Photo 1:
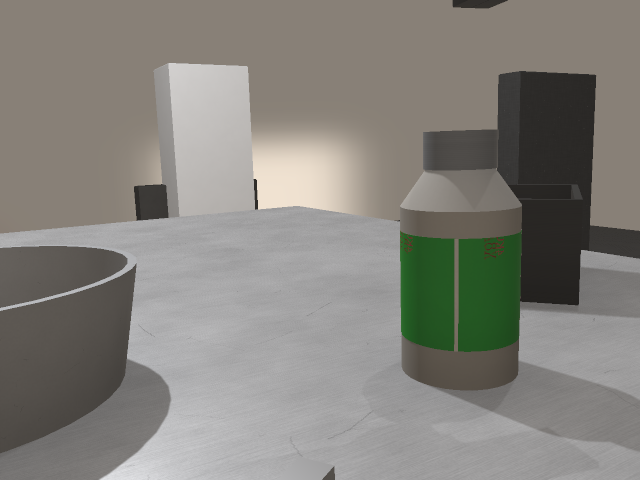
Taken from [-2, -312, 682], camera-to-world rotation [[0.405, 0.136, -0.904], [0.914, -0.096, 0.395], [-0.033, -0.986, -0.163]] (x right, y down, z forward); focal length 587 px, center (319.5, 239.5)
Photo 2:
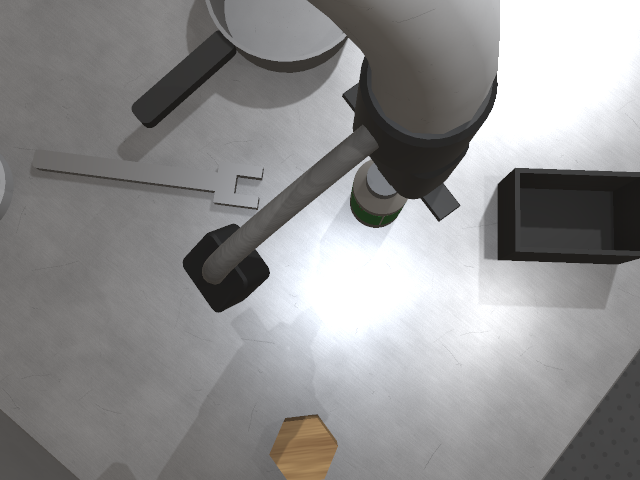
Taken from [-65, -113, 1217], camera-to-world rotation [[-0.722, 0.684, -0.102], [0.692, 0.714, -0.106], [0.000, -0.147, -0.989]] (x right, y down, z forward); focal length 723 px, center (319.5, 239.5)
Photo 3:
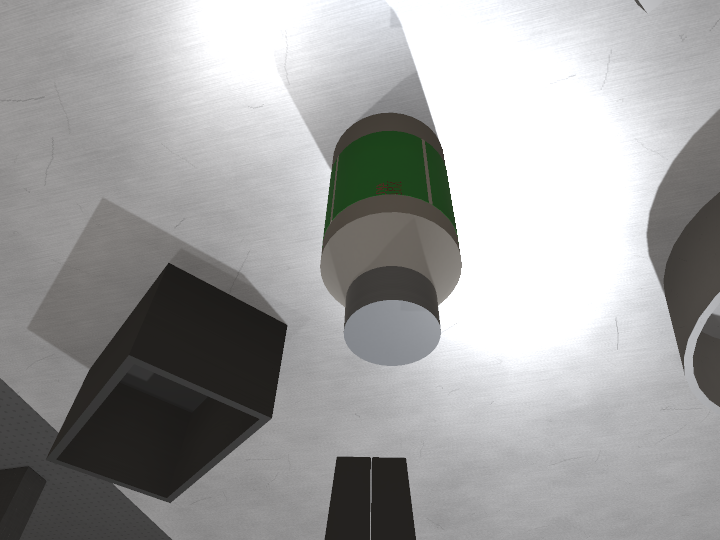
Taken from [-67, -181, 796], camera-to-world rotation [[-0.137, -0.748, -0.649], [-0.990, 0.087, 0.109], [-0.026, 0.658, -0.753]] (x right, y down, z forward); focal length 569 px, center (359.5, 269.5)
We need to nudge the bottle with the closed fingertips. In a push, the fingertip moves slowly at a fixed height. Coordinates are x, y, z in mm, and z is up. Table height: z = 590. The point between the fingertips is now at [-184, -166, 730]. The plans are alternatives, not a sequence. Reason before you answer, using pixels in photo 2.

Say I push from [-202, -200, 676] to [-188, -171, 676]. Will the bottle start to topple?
Center of mass: [379, 192]
Path: [371, 141] to [384, 179]
The push is 86 mm up, and the edge of the base is 23 mm past the center of mass.
Tipping takes table friction over about 0.3, and most tables have more.
Answer: Yes

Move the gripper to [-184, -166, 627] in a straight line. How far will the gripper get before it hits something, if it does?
Path of the gripper's tip: [391, 171] to [379, 201]
Height above the table: 140 mm to 37 mm
After 46 mm, a finger hits the bottle at [378, 190].
Answer: About 46 mm
